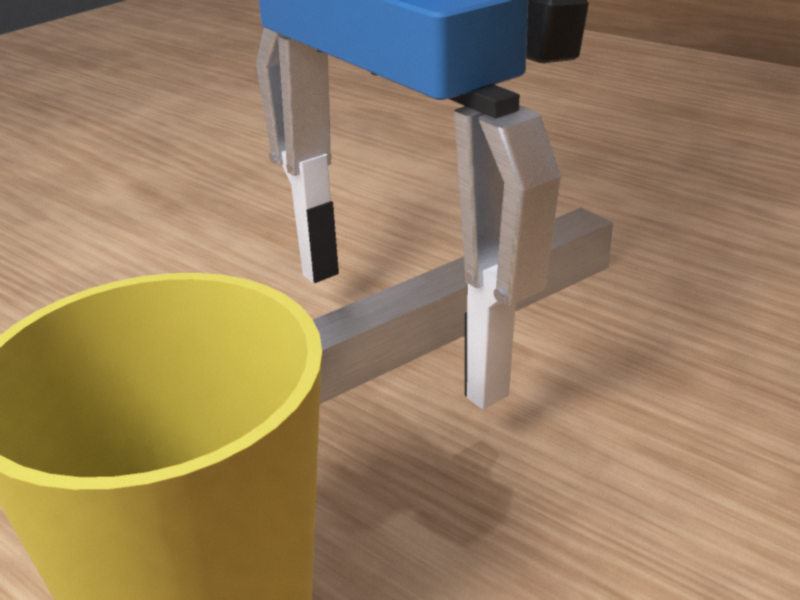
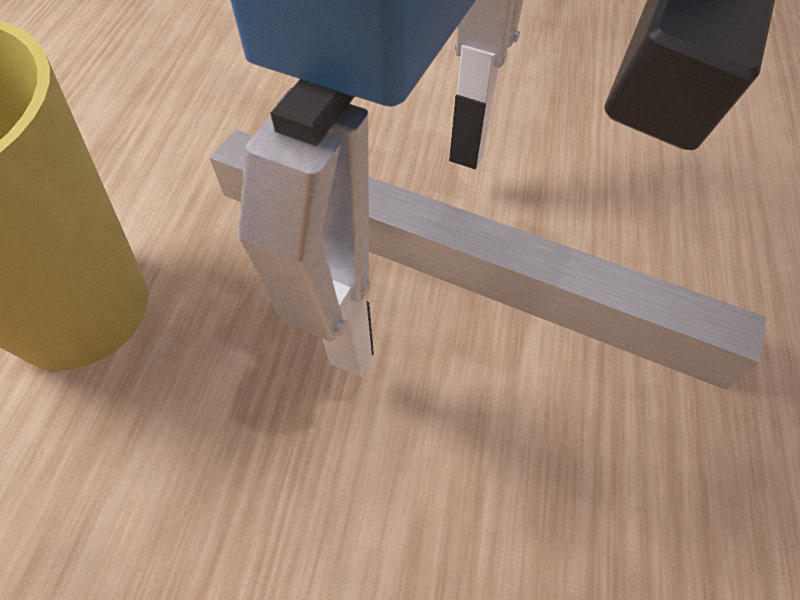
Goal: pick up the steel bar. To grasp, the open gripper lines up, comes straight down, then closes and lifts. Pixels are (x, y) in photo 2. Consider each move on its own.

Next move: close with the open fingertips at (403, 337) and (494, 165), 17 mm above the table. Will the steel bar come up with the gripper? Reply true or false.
true

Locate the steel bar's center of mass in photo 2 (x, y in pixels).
(459, 248)

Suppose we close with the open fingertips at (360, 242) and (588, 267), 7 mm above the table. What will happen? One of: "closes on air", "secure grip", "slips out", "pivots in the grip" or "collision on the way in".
collision on the way in

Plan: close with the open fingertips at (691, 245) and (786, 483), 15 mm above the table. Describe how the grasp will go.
It swings in the fingers, since they grip too far from its center of mass.

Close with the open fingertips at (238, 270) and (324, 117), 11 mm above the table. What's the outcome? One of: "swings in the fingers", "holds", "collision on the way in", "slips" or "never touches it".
swings in the fingers

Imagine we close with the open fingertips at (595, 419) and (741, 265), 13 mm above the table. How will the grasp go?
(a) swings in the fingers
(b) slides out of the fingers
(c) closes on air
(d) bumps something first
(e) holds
a
